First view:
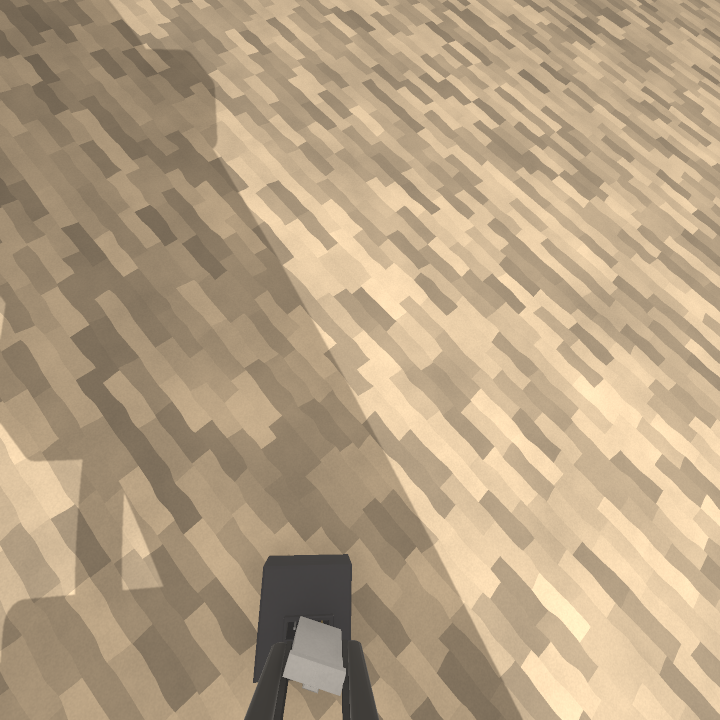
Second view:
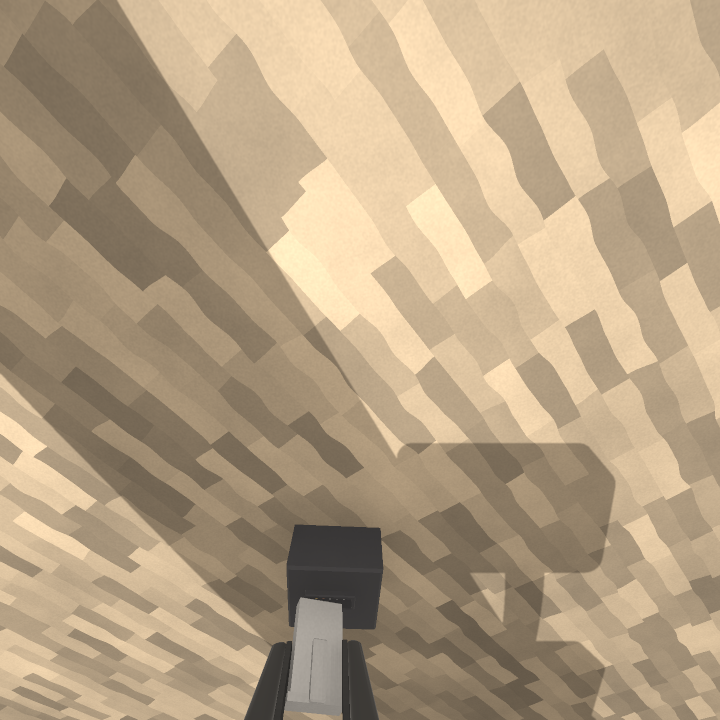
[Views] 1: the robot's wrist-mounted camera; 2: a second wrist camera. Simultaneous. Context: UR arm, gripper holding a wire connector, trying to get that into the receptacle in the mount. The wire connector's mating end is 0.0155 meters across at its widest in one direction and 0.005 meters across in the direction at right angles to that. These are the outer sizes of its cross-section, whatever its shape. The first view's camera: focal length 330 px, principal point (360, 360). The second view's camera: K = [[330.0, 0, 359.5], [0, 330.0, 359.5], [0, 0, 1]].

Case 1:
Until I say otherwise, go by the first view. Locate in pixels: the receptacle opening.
(308, 629)
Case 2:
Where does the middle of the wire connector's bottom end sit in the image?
(318, 630)
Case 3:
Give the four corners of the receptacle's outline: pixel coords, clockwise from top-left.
(286, 622), (330, 620), (329, 637), (285, 639)
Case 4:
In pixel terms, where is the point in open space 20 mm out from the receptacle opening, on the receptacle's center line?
(307, 659)
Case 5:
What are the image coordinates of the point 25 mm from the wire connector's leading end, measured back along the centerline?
(315, 669)
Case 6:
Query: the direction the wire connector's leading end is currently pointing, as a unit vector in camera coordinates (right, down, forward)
[-0.08, 0.32, 0.94]
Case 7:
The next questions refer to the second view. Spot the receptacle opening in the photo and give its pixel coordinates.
(329, 603)
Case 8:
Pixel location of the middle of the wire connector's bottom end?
(319, 604)
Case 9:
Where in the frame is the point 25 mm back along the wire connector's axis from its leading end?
(314, 696)
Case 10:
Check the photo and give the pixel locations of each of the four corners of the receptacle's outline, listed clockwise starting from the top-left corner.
(307, 597), (351, 599), (351, 608), (308, 607)
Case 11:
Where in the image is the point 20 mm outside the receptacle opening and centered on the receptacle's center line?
(324, 673)
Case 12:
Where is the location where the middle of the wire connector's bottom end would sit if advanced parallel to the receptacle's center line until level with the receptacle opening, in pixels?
(319, 602)
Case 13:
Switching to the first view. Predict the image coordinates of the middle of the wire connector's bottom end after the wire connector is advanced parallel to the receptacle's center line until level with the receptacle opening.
(318, 629)
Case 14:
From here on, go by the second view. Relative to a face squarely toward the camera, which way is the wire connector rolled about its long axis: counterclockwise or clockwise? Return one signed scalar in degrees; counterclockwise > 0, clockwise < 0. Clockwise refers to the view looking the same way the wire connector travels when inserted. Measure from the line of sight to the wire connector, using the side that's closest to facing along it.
-15
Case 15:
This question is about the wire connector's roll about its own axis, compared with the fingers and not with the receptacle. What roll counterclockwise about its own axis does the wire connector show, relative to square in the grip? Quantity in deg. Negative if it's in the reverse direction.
-16
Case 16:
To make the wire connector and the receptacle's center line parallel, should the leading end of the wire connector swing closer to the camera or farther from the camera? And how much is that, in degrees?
0°
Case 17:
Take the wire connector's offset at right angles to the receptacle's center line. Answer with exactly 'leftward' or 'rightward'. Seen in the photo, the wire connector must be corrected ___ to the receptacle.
rightward
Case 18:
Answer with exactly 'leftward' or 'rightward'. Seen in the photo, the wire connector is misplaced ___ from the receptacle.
leftward
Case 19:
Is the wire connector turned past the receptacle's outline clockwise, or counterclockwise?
clockwise
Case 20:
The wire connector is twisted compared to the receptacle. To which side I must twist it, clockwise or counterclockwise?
Counterclockwise
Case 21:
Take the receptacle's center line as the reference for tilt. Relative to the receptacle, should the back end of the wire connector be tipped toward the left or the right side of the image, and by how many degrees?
Toward the left side, 3 degrees
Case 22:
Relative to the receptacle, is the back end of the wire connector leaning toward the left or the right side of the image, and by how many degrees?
Toward the right side, 3 degrees
